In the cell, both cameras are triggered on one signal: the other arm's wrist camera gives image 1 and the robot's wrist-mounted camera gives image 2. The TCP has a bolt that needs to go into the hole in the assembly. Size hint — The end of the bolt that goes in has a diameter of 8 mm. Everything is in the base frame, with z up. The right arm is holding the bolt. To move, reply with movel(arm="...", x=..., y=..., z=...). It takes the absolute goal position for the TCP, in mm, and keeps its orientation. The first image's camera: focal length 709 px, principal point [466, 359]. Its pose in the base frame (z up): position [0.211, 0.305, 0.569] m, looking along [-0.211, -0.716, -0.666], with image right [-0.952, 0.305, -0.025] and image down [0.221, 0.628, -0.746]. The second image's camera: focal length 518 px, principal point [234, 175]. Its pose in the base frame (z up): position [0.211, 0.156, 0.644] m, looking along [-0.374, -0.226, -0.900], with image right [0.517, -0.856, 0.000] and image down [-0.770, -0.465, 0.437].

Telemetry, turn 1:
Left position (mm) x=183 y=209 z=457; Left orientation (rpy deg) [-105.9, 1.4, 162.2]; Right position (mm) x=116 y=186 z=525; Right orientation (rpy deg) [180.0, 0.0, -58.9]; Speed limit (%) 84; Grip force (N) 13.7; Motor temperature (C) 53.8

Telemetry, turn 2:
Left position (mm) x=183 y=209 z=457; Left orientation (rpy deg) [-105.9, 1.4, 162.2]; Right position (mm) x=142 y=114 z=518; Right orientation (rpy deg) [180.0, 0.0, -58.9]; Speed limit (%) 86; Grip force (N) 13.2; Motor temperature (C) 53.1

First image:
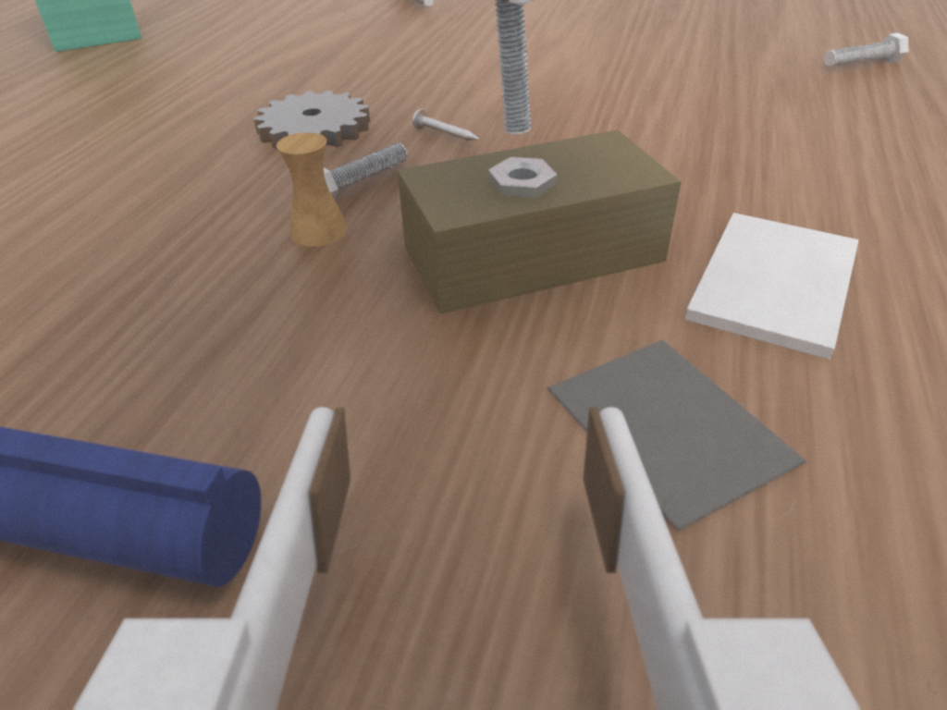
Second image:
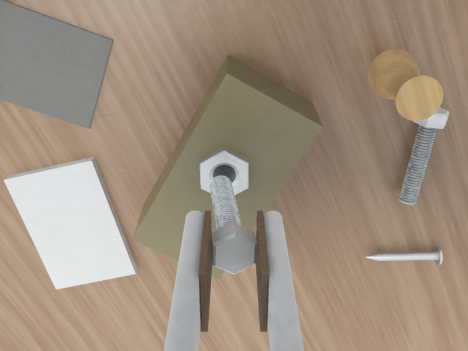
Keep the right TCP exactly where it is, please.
movel(arm="right", x=142, y=114, z=518)
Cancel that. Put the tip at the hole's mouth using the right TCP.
movel(arm="right", x=139, y=111, z=503)
